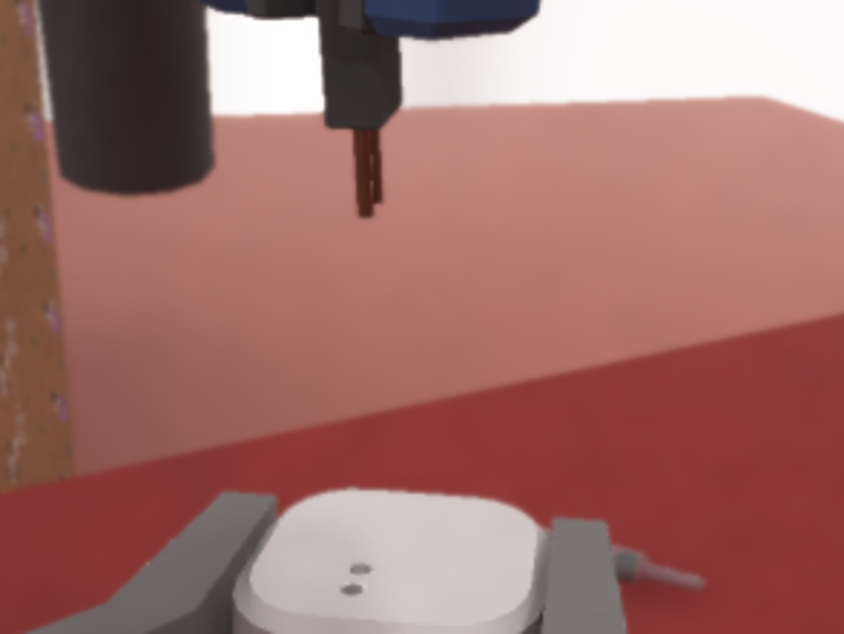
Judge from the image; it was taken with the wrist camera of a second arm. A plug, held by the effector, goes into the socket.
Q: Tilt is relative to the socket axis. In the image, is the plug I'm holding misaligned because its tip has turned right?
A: Yes

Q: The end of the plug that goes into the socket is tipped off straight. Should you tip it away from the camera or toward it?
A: toward

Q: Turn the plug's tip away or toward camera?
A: toward

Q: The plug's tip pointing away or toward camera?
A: away
